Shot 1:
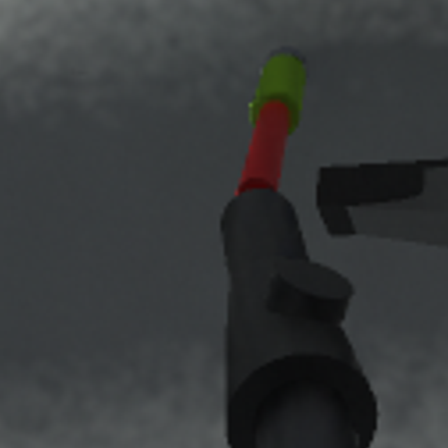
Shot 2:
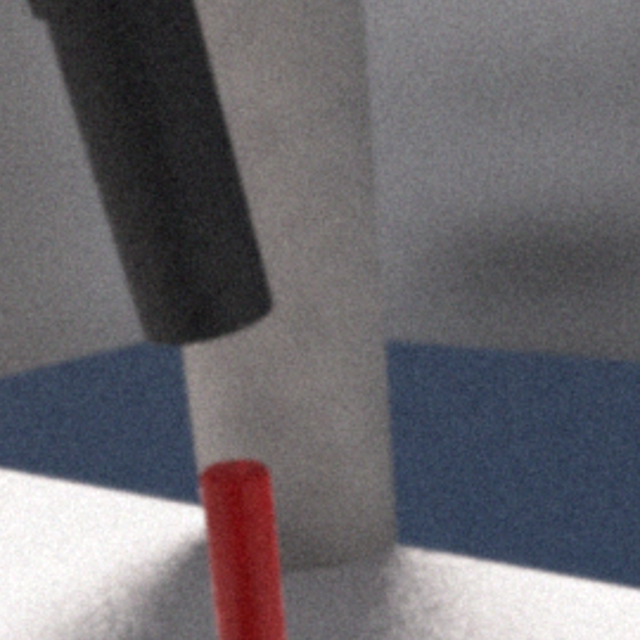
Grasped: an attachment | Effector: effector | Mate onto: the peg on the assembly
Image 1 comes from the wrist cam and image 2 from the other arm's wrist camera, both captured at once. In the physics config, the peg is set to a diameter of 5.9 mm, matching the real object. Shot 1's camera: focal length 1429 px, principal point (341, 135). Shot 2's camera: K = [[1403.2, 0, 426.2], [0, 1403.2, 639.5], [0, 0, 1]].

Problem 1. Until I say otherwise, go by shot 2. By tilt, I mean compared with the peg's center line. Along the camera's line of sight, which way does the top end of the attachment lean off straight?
Toward the camera
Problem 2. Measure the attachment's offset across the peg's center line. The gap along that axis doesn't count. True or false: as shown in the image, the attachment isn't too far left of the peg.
False
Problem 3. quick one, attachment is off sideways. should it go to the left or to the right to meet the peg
to the right
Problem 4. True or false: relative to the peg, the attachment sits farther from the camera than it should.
False
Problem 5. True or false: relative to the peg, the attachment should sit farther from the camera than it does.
True
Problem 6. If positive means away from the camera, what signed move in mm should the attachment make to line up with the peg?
+1 mm
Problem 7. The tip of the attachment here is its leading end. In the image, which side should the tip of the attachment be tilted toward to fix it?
Left
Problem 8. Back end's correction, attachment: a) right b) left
a
